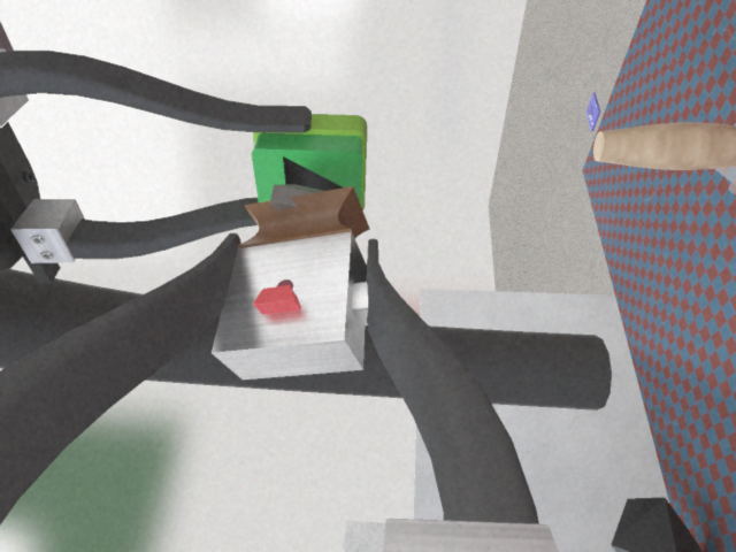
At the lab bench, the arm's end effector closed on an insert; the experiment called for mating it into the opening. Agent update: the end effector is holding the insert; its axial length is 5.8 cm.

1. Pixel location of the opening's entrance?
(309, 192)

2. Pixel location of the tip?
(311, 195)

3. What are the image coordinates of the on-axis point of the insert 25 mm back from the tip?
(303, 256)

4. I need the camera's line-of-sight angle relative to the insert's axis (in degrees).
46

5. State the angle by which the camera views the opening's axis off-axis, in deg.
35

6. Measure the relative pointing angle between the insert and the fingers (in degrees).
31

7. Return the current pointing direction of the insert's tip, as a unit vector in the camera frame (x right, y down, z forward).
[0.03, -0.82, 0.58]

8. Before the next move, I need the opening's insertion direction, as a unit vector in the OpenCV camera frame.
[0.00, -0.69, 0.72]

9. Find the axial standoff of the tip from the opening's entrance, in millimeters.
10

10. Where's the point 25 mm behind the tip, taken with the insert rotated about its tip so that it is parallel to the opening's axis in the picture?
(304, 245)

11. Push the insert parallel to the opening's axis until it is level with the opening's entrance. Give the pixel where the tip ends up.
(314, 178)

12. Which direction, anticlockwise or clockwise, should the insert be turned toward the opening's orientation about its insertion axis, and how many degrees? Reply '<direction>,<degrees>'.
clockwise,17

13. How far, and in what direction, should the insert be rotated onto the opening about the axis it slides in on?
17 degrees clockwise

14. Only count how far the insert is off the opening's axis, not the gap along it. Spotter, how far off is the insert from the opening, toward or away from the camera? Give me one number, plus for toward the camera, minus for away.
+6 mm

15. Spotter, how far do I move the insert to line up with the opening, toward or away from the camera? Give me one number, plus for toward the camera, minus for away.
-6 mm

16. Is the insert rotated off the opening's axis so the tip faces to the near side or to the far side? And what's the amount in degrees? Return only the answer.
11° to the near side

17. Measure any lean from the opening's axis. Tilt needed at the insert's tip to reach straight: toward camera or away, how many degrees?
Away, 11°

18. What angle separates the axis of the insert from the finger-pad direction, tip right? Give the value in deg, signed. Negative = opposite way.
0

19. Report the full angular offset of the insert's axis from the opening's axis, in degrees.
11
